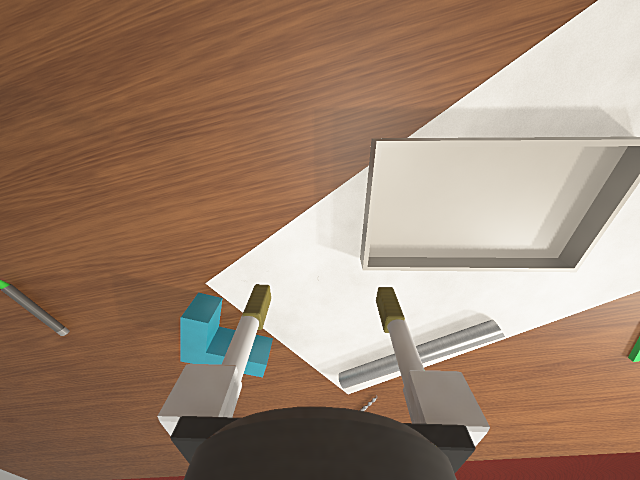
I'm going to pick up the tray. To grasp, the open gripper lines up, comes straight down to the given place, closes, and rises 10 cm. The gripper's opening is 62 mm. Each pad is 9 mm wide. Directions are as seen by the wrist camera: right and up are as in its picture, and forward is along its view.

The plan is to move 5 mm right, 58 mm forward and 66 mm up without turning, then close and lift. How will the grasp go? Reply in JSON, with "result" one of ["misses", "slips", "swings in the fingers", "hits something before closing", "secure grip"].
{"result": "hits something before closing"}

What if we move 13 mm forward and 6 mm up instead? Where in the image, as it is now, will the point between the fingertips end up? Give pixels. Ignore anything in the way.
(323, 278)

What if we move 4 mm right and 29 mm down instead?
(331, 342)

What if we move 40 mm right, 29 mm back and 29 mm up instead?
(411, 243)

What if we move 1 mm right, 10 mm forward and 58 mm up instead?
(324, 197)
